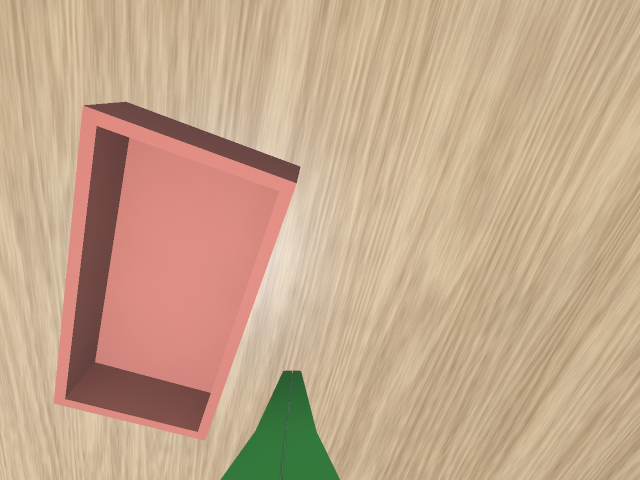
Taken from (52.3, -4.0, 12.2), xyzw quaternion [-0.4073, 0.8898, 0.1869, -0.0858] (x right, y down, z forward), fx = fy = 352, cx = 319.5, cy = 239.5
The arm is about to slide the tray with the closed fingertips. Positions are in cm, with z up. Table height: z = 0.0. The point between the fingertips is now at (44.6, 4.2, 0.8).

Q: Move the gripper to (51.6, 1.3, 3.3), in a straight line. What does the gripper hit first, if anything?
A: The tray

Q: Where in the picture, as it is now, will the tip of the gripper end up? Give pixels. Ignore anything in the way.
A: (191, 244)
